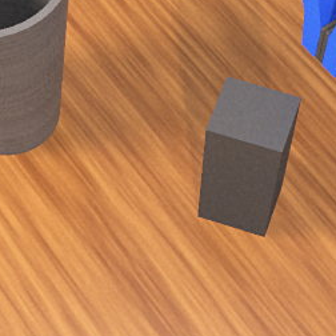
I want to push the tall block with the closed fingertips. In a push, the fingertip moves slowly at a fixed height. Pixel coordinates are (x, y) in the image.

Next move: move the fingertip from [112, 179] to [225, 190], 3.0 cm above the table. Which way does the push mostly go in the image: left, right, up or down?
right

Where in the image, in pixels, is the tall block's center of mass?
[246, 160]

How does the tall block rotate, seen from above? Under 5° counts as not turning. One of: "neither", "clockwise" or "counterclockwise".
counterclockwise
